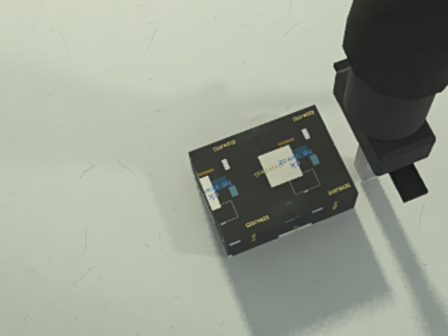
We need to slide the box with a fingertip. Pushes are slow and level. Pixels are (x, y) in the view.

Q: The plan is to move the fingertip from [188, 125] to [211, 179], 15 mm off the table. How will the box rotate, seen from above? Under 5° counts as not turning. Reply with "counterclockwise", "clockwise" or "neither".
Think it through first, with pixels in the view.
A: In the view, it goes mostly down.
The center of mass is at [272, 180].
The push's line passes left of the center of mass.
Pushing down, left of the center of mass, turns it counterclockwise.
Answer: counterclockwise
